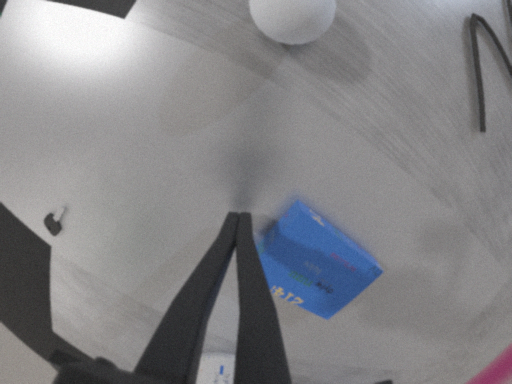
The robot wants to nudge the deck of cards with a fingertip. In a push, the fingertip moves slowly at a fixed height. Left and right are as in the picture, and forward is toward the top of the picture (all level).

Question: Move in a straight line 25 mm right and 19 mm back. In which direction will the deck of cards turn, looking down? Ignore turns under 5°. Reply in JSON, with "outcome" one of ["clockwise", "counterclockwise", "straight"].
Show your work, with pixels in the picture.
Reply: The push goes from [239, 218] to [280, 246].
In the picture, it goes mostly right.
The center of mass is at [315, 268].
The push's line passes through the center of mass.
Pushing right, through the center of mass, slides it with almost no turn.
Answer: {"outcome": "straight"}
